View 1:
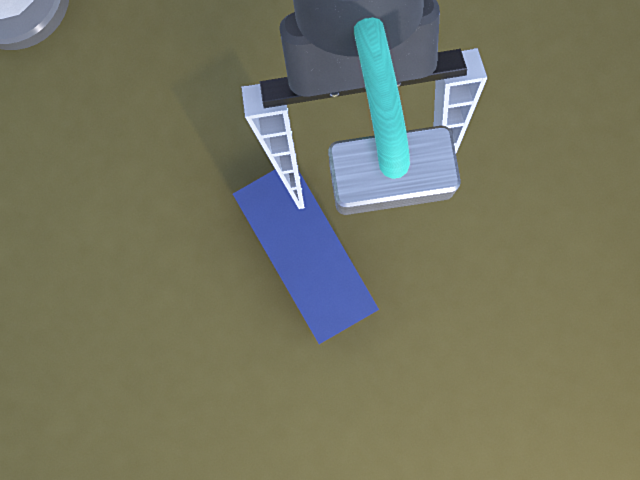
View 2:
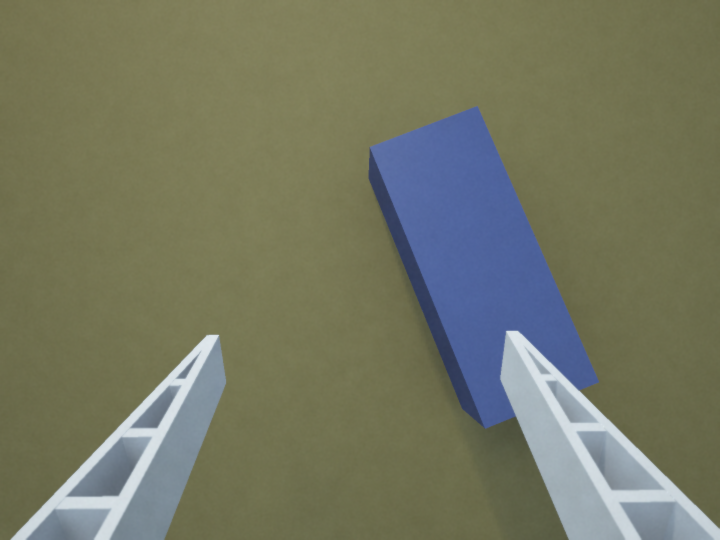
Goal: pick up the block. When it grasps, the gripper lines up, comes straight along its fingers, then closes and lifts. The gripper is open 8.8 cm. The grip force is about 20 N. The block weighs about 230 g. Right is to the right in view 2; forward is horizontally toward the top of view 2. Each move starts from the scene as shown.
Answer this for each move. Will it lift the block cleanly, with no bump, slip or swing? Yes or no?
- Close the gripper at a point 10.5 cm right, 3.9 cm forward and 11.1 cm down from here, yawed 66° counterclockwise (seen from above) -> No
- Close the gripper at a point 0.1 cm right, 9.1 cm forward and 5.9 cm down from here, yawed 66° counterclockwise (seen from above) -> No
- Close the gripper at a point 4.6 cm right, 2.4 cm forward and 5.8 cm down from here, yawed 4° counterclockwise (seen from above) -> Yes
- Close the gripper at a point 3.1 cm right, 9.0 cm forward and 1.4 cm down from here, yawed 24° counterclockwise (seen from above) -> No
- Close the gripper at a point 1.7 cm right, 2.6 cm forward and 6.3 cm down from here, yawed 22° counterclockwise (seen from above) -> No
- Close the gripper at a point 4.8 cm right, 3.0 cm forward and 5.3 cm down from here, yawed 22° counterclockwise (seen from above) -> Yes
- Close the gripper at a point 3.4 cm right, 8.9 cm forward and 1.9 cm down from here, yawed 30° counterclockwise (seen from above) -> No
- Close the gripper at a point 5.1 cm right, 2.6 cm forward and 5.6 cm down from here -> Yes
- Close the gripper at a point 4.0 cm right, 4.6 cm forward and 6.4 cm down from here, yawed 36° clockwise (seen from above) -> No
